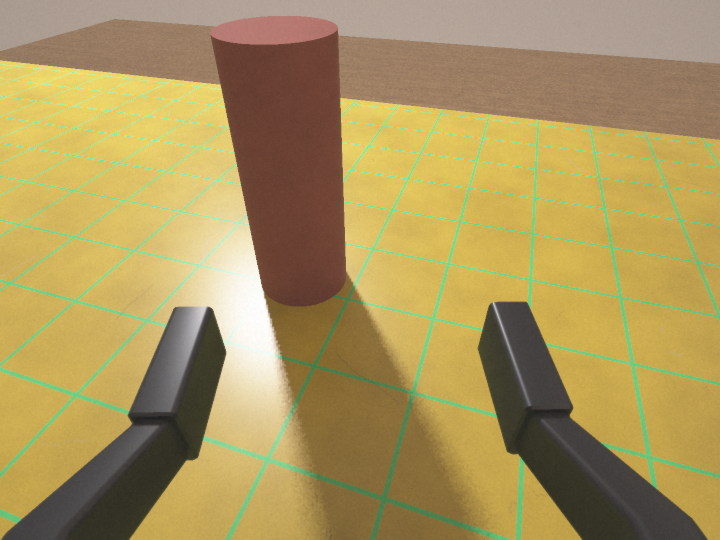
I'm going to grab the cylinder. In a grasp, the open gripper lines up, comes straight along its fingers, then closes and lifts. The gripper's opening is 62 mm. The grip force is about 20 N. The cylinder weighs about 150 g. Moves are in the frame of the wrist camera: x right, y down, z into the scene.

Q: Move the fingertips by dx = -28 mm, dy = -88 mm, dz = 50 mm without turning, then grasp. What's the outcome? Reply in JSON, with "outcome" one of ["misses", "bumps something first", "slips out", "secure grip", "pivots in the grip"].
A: {"outcome": "secure grip"}

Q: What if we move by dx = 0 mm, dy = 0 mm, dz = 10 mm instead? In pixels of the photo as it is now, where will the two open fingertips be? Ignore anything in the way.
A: [232, 325] and [472, 321]

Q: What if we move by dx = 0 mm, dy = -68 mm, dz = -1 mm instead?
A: [220, 42] and [483, 40]

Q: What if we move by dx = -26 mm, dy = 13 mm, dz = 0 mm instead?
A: [108, 387] and [371, 383]

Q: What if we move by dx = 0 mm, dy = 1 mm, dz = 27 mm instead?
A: [249, 320] and [457, 317]

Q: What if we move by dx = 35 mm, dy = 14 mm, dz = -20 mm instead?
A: [369, 418] and [693, 412]

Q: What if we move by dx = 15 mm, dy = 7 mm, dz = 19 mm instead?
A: [297, 347] and [517, 343]

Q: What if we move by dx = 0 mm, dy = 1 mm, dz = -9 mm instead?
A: [206, 340] and [493, 335]
